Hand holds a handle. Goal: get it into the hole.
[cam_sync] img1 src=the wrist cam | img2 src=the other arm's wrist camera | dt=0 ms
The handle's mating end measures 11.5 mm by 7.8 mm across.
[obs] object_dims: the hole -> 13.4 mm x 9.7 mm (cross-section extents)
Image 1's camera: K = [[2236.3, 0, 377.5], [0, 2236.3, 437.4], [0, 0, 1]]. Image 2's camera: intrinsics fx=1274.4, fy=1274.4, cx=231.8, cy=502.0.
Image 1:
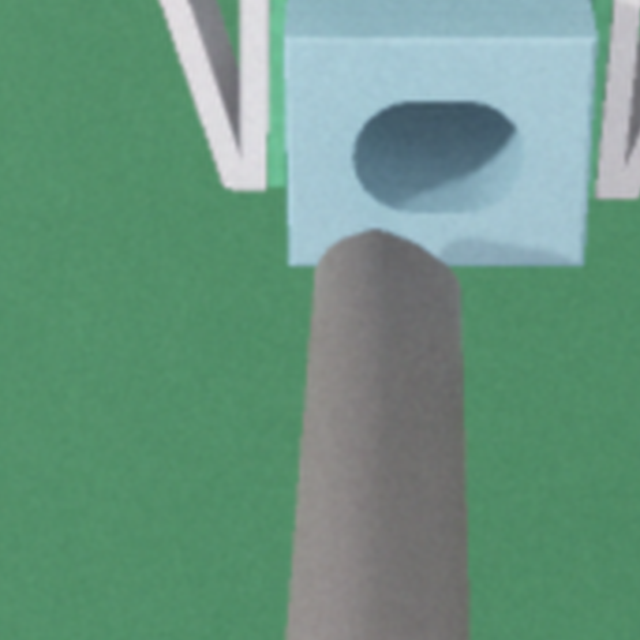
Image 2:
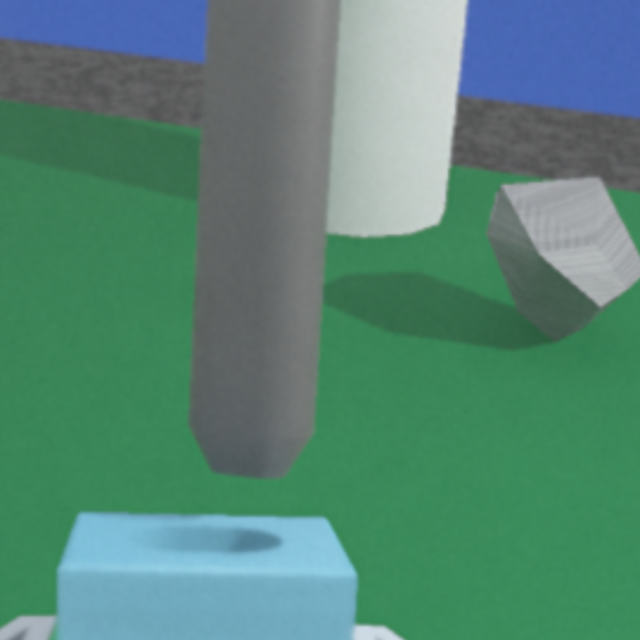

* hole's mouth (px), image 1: (438, 157)
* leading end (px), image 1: (389, 260)
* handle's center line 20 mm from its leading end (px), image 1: (385, 406)
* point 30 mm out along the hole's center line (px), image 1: (448, 366)
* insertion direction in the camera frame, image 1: [0.00, -0.57, 0.82]
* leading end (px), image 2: (248, 472)
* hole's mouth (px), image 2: (205, 539)
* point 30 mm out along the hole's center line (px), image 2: (216, 180)
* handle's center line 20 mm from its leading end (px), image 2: (260, 247)
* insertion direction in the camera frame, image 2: [-0.03, 0.98, 0.20]
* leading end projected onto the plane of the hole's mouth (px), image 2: (246, 523)
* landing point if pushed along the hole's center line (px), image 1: (389, 230)
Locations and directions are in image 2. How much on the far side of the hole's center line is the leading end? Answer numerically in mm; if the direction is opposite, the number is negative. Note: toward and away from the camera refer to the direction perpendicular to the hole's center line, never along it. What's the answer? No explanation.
7
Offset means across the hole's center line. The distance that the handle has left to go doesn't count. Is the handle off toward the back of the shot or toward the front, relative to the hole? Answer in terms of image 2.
Toward the back
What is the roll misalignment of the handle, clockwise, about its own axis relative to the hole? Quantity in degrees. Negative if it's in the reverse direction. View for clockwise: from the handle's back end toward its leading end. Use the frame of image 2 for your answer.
25
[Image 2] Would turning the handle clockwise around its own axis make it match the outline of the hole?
no
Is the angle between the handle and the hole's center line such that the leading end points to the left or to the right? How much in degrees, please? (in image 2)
1° left
